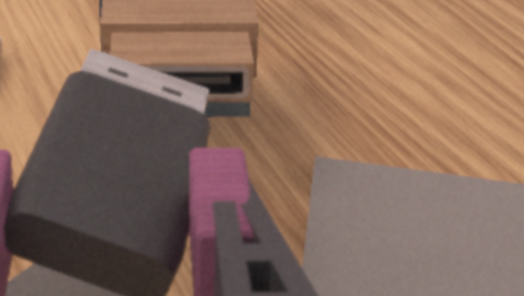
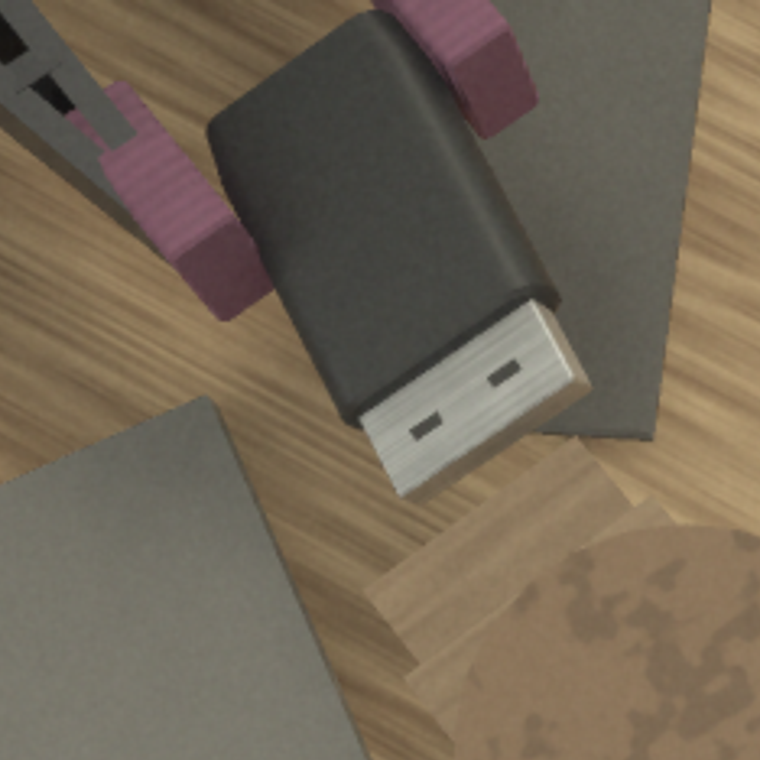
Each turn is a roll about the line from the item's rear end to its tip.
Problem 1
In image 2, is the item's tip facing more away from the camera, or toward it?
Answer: toward
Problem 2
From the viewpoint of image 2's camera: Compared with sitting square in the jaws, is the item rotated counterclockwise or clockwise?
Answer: counterclockwise
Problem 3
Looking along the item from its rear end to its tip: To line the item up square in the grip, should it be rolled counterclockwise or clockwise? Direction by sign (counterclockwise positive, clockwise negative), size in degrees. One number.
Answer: 16
